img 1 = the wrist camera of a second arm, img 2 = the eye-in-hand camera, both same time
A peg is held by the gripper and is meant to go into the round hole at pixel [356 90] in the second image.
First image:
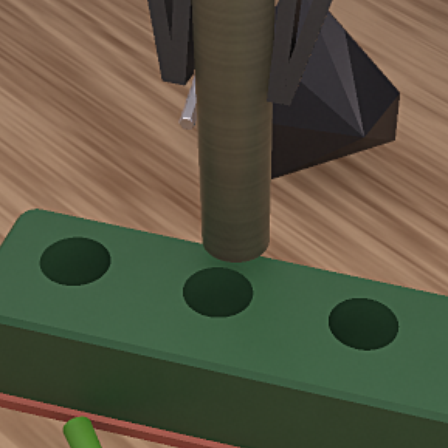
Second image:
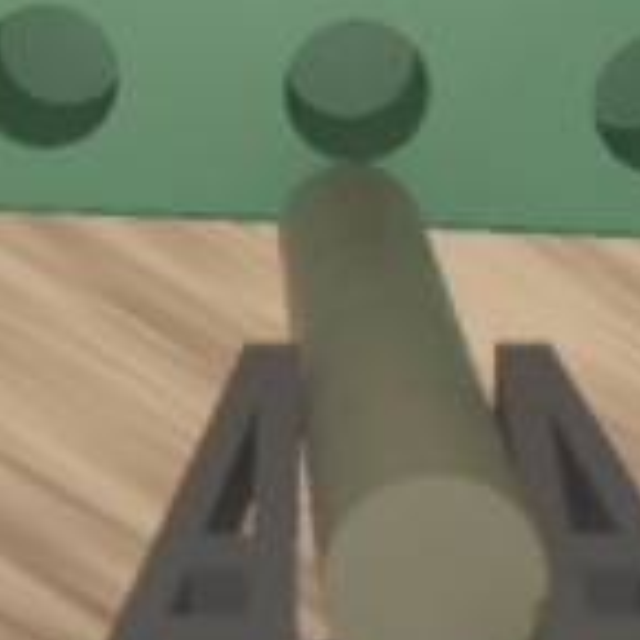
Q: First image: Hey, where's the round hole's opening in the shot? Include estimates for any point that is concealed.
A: (218, 292)
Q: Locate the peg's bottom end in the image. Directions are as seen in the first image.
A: (235, 239)
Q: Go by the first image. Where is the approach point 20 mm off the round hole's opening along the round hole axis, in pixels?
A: (218, 223)
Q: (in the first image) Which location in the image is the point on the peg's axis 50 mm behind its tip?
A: (233, 37)
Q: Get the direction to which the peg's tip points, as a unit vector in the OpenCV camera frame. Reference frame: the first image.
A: [-0.06, 0.65, 0.76]
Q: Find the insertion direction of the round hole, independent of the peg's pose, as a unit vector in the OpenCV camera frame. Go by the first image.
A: [-0.09, 0.63, 0.77]
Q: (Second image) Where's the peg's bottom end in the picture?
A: (350, 233)
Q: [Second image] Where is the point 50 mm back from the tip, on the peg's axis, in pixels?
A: (401, 449)
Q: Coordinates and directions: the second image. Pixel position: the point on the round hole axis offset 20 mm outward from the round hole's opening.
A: (367, 141)
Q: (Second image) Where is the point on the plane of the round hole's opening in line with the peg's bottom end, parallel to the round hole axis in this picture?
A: (349, 226)
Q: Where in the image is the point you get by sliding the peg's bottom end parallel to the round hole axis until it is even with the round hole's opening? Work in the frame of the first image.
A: (235, 248)
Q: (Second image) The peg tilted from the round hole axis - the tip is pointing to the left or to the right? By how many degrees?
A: left, 2 degrees
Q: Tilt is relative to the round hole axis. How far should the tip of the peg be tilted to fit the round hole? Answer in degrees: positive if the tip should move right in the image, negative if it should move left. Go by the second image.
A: +2°
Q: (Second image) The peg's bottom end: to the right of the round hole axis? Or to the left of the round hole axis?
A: left
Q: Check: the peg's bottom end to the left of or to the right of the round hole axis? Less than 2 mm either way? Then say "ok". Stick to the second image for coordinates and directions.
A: left
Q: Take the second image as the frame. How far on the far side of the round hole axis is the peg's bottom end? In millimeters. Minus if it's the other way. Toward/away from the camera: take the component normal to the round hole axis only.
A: 14
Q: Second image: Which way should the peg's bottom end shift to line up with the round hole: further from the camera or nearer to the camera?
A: nearer
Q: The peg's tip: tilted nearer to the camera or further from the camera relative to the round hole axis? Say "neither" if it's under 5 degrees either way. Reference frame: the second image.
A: neither
